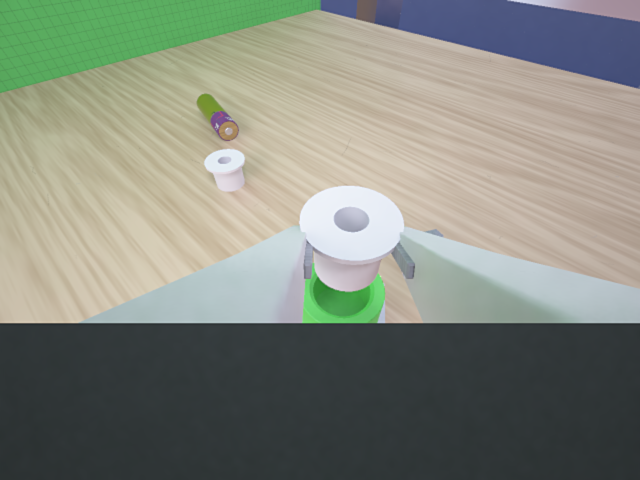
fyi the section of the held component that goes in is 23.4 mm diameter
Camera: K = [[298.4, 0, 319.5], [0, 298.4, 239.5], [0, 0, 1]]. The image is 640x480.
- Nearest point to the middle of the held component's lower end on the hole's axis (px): [345, 249]
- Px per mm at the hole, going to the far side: 1.9

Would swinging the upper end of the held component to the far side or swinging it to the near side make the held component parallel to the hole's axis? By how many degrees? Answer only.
0.0 degrees

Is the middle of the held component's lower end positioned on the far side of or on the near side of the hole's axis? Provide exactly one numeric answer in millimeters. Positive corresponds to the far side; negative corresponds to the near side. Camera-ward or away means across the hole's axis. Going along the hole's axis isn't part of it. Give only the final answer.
-6.3

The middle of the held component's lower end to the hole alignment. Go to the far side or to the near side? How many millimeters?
Far side, 6.3 mm
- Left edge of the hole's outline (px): [313, 284]
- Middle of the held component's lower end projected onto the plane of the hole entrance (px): [342, 300]
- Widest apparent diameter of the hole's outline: 58 px
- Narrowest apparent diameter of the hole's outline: 50 px
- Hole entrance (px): [341, 288]
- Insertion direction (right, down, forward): [0.00, 0.65, 0.76]
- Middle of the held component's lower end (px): [346, 263]
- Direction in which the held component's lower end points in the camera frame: [0.00, 0.65, 0.76]
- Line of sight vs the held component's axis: 36.5 degrees

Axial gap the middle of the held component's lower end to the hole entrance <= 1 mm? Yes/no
No
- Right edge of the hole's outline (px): [370, 291]
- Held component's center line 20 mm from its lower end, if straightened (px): [350, 225]
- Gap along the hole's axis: 27.2 mm
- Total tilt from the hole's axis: 0.0 degrees
